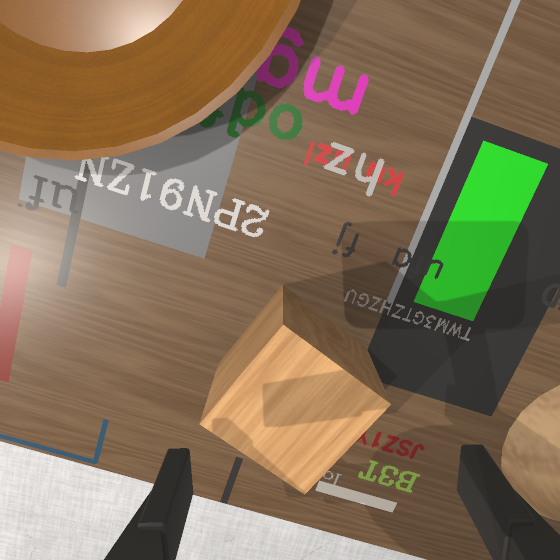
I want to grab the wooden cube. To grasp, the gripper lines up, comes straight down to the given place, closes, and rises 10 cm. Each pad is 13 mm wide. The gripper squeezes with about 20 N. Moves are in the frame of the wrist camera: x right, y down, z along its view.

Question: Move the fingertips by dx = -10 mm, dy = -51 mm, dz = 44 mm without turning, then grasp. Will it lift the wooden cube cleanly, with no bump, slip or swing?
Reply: No.
